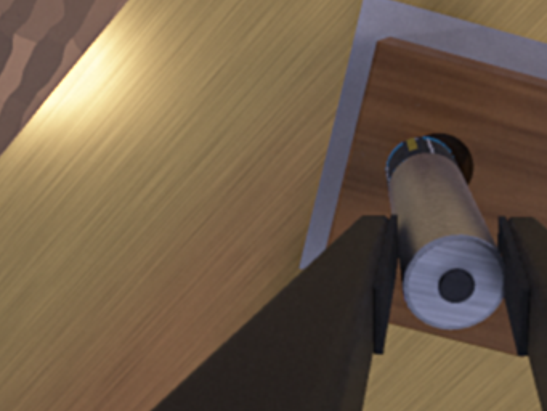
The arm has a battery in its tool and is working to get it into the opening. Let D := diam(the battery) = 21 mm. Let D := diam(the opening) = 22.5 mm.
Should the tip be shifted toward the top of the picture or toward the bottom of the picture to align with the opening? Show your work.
Tip at (420, 169), opening at (438, 167)
Gap along the axis ≈ 11.9 mm
Pushed straight in, it lands at (421, 161)
Its miss has a component of 6.2 px toward the top of the picture
Scale that way ≈ 3.05 px/mm
Offset = 6.2 / 3.05 = 2.0 mm
=> down

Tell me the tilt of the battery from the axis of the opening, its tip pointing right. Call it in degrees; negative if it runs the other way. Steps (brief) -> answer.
Tip at (420, 169)
50 mm back along its center line: (442, 240)
If it were straight, that would be at (414, 221)
The difference has a component of 27.7 px right
At about 4.44 px/mm, that's 27.7 / 4.44 = 6.2 mm
Its back end leans asin(6.2 / 50) = 7° that way, so its tip points left
=> -7

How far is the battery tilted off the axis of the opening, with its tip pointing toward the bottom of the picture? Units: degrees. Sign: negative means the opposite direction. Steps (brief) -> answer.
Tip at (420, 169)
50 mm back along its center line: (442, 240)
If it were straight, that would be at (414, 221)
The difference has a component of 19.9 px toward the bottom of the picture
At about 4.22 px/mm, that's 19.9 / 4.22 = 4.7 mm
Its back end leans asin(4.7 / 50) = 5° that way, so its tip points toward the top of the picture
=> -5

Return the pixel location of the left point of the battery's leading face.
(385, 171)

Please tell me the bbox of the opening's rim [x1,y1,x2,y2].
[403, 133, 473, 201]

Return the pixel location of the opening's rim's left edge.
(403, 167)

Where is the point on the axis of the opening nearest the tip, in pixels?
(438, 176)
